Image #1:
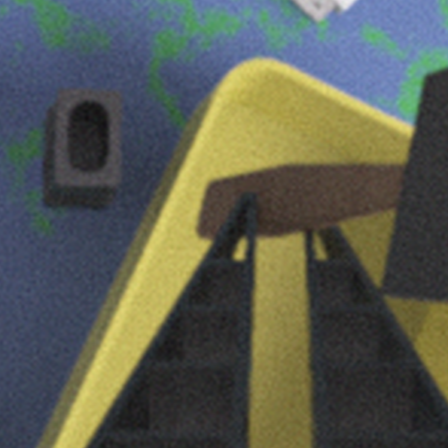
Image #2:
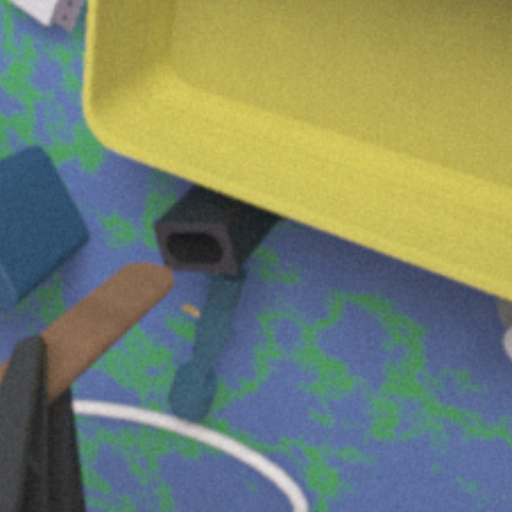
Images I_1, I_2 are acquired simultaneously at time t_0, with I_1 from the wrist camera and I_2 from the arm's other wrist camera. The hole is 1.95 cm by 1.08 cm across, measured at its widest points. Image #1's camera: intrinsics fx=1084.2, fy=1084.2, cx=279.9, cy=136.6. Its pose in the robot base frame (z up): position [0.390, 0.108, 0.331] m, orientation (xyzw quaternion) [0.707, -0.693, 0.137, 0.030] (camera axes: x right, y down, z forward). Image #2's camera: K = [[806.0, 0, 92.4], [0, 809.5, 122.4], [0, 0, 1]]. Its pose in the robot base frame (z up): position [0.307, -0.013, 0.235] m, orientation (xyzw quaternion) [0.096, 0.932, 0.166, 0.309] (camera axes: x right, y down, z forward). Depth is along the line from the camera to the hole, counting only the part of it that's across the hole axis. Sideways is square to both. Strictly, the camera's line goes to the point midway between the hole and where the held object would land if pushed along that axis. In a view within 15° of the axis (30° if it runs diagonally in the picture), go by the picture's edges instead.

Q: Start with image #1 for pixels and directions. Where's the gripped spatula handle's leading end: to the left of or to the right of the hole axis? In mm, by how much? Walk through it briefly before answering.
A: Leading end at [205, 210], hole at [88, 136]
Gap along the axis ≈ 50.6 mm
Pushed straight in, it lands at [172, 226]
Its miss has a component of 86.2 px to the right
Scale that way ≈ 3.86 px/mm
Offset = 86.2 / 3.86 = 22.3 mm
So: right, 22.3 mm
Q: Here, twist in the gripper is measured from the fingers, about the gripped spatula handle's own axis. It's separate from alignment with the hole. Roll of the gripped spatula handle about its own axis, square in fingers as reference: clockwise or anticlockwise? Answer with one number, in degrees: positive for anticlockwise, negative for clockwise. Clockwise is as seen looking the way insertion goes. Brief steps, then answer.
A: Across its leading end, its midline runs from [201, 228] to [209, 192]
Square in the fingers, that would run from [205, 228] to [205, 191]
So it's rolled about 14° clockwise
So: -14
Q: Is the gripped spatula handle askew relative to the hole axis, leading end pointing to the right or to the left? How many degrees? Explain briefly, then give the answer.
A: Leading end at [205, 210]
50 mm back along its center line: [285, 200]
If it were straight, that would be at [254, 185]
The difference has a component of 31.1 px to the right
At about 5.65 px/mm, that's 31.1 / 5.65 = 5.5 mm
Its back end leans asin(5.5 / 50) = 6° that way, so its leading end points to the left
So: left, 6°
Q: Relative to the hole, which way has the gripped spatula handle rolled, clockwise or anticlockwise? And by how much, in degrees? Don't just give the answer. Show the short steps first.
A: Across its leading end, its midline runs from [201, 228] to [209, 192]
Matched to the hole, that would run from [205, 228] to [206, 191]
So it's rolled about 13° clockwise
So: clockwise, 13°
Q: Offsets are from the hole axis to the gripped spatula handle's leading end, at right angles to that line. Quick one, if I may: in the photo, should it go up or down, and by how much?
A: Up, 22.8 mm
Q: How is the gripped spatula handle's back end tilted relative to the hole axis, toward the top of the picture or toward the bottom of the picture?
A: down
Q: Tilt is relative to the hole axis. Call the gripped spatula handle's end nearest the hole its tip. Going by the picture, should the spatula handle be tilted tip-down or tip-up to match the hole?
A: tip-down
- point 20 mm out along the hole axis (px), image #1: [93, 124]
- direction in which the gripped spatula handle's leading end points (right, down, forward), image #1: [-0.34, 0.10, 0.94]
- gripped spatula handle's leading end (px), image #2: [156, 270]
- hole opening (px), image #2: [193, 247]
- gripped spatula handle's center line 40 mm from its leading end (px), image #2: [57, 355]
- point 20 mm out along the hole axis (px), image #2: [162, 282]
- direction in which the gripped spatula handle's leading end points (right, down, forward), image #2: [0.53, -0.26, 0.80]
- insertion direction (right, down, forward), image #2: [0.54, -0.37, 0.75]
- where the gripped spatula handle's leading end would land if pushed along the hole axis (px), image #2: [244, 177]
